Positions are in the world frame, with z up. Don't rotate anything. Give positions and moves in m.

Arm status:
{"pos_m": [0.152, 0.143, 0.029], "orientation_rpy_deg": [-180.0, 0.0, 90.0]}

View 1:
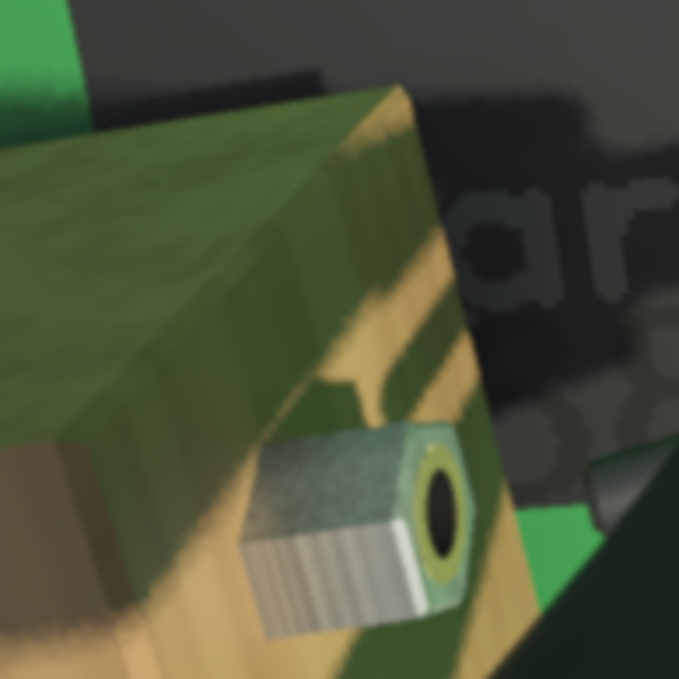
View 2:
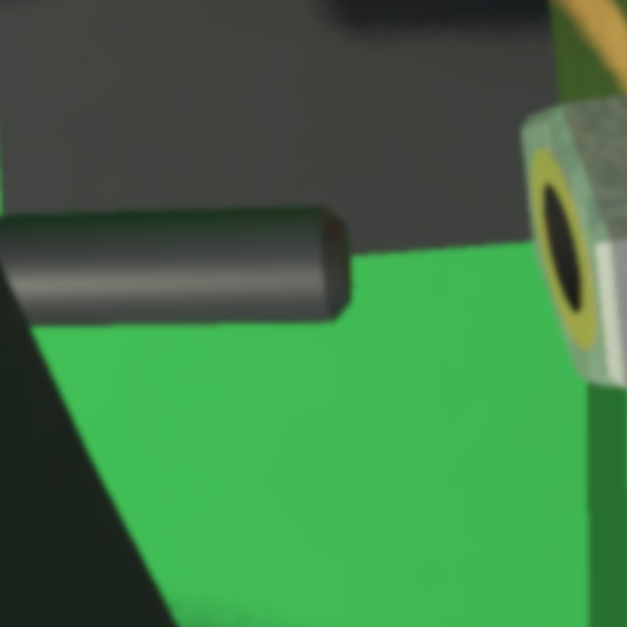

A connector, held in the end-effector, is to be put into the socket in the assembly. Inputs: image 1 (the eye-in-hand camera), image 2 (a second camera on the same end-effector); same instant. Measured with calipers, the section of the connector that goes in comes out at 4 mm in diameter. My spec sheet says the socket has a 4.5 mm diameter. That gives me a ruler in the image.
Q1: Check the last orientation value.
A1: [-180.0, 0.0, 90.0]
